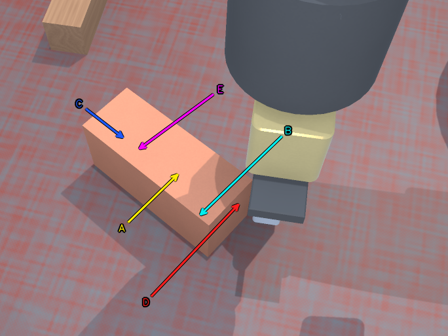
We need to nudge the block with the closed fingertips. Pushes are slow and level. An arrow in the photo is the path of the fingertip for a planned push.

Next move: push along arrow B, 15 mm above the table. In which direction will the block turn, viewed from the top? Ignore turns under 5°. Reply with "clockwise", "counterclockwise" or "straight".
clockwise
